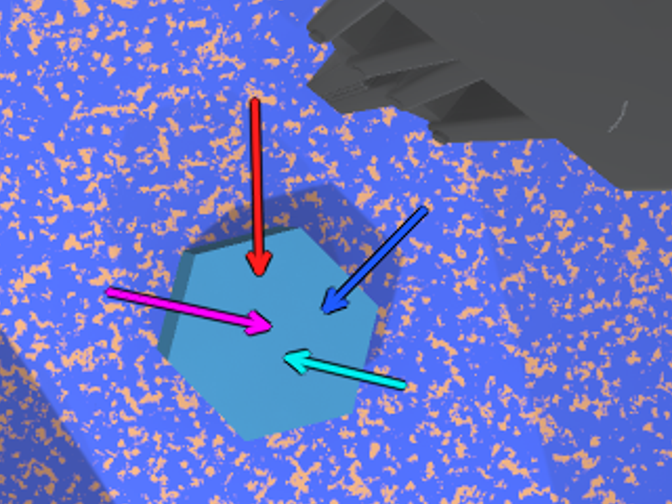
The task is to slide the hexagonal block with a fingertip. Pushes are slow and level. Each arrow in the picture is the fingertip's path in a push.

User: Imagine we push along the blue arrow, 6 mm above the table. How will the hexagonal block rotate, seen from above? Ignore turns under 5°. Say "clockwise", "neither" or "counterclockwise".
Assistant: clockwise
